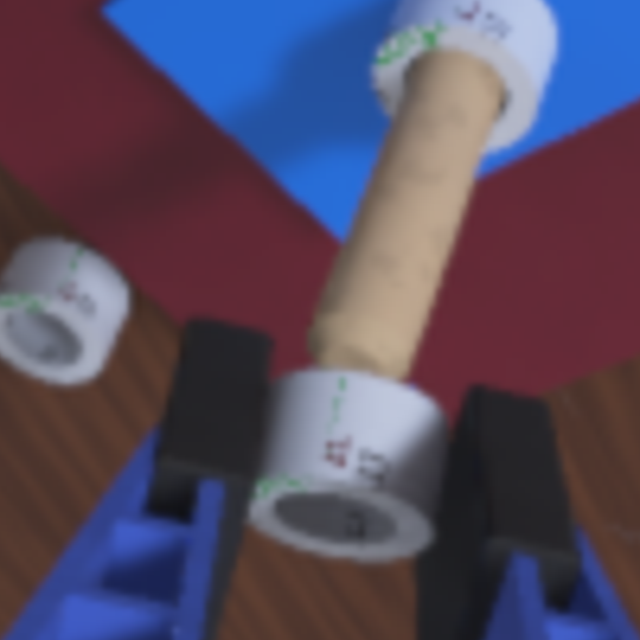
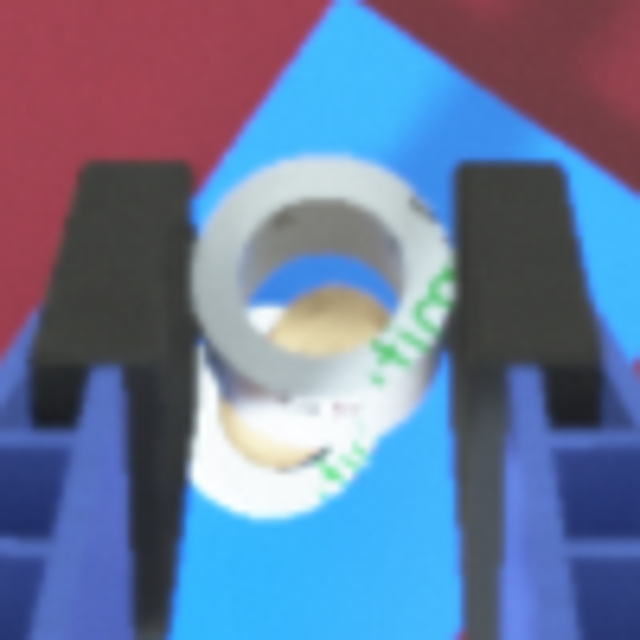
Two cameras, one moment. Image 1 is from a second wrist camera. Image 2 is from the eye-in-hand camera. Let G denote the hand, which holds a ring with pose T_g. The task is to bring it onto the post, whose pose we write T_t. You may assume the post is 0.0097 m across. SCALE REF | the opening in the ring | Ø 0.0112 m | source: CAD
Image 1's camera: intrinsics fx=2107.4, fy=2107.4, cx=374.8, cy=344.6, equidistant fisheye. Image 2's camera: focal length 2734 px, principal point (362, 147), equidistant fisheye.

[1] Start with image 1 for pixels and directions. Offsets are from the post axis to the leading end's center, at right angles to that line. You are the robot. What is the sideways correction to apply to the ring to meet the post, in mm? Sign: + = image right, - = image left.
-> -1.7 mm

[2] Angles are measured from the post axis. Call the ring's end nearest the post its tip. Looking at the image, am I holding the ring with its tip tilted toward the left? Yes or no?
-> Yes

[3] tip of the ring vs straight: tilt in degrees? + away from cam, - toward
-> -12°

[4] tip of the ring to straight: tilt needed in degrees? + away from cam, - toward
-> +12°

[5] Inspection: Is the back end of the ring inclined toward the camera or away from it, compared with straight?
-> The back end is inclined 12° away from the camera.

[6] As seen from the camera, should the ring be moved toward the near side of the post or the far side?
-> near

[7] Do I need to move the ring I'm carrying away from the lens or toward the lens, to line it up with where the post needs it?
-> I need to move it toward the lens.

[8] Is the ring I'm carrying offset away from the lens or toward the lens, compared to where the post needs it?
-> It's offset away from the lens.
